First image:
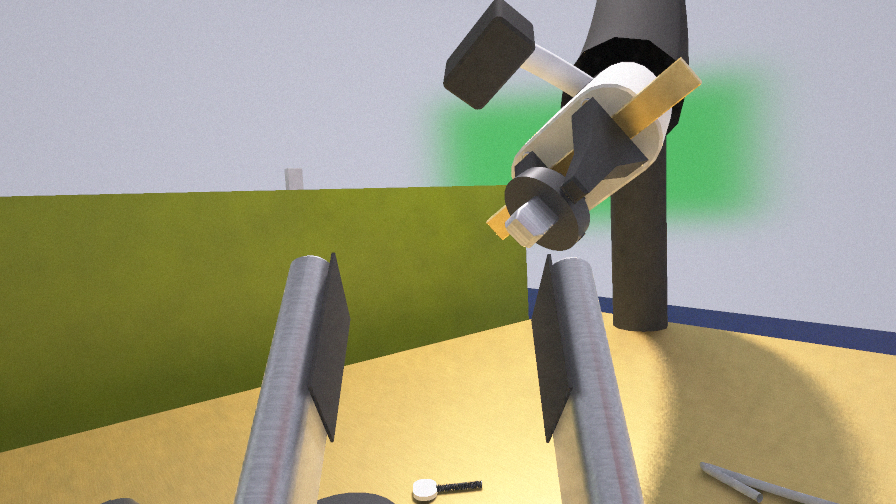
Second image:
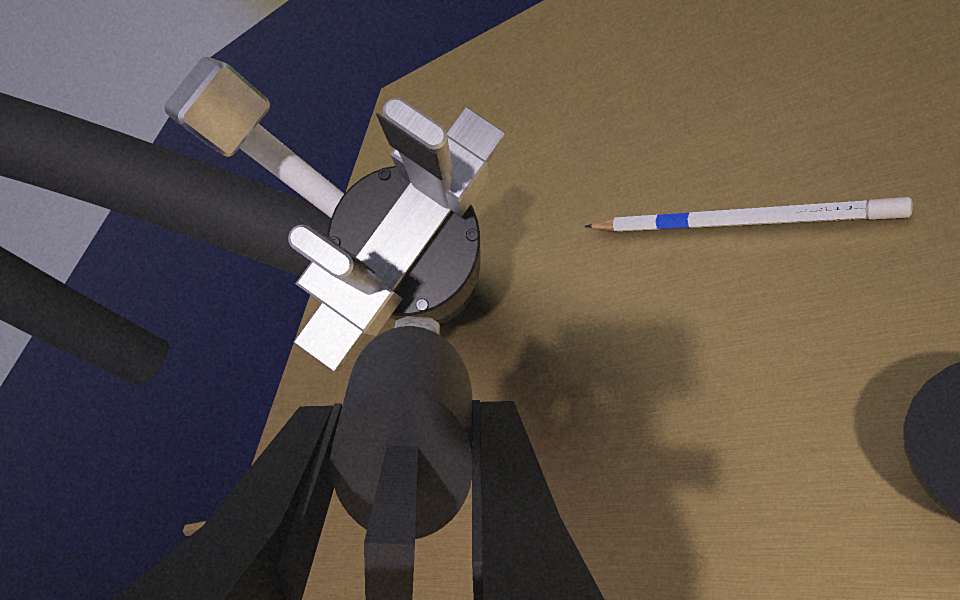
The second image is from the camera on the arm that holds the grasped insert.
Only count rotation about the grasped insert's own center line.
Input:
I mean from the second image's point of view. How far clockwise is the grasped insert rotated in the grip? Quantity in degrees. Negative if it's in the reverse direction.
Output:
+6
